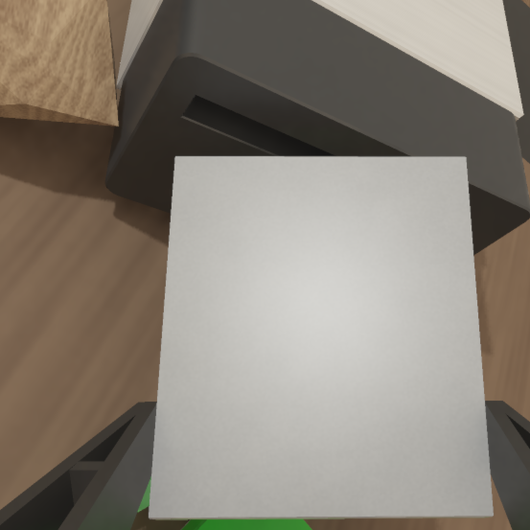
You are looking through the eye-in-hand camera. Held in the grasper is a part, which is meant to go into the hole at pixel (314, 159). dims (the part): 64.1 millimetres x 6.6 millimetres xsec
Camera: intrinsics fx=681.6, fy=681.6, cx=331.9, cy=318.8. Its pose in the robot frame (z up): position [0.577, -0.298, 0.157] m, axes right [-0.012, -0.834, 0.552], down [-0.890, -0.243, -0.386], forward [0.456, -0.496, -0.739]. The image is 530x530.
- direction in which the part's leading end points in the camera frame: [-0.01, -0.95, 0.31]
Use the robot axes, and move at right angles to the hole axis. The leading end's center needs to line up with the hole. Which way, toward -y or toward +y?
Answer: -y
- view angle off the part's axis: 59°
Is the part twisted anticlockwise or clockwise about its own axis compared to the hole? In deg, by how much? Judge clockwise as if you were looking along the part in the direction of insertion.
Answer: anticlockwise, 33°
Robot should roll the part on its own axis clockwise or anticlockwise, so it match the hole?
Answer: clockwise
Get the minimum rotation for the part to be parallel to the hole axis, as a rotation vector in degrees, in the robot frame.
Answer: [0, 8, -5]
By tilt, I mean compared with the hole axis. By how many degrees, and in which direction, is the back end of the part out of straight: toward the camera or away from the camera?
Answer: 9°, away from the camera
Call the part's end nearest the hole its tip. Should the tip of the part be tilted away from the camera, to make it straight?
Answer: Yes
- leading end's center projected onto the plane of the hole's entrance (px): [321, 133]
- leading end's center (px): [321, 163]
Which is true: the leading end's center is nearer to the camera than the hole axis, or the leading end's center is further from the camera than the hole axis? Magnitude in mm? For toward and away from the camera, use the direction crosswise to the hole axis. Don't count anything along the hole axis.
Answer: nearer, 9 mm
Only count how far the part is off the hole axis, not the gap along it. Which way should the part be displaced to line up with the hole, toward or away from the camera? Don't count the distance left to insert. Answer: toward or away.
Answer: away
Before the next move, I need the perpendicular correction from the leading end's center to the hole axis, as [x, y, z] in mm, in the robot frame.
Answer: [0.0, -3.5, -8.4]
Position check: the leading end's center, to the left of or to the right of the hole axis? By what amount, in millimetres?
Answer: right, 2 mm
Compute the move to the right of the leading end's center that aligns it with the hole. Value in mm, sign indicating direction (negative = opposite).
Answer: -2
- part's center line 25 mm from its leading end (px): [321, 266]
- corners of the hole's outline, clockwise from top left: [195, 96], [426, 196], [408, 210], [182, 116]
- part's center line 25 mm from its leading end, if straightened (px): [321, 258]
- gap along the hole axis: 9 mm
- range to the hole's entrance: 17.0 cm
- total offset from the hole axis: 9 mm
